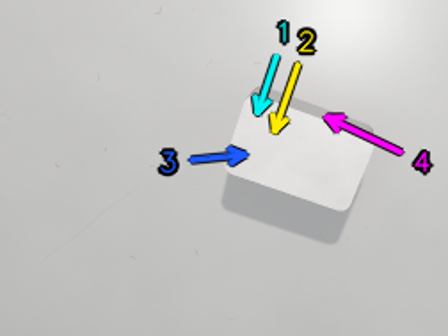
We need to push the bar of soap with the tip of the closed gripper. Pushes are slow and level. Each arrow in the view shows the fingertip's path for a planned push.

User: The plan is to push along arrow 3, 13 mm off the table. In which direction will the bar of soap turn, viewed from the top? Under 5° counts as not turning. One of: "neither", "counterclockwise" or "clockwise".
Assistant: neither
